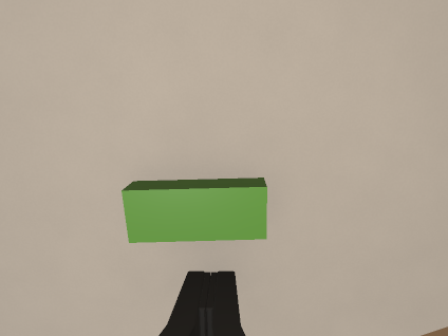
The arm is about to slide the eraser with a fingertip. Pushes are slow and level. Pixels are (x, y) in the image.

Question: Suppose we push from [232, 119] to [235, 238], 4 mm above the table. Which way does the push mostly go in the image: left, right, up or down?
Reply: down

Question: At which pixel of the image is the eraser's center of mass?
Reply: [198, 209]

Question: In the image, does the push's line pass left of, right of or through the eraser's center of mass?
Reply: Right of it

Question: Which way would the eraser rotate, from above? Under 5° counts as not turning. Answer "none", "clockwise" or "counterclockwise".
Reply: clockwise
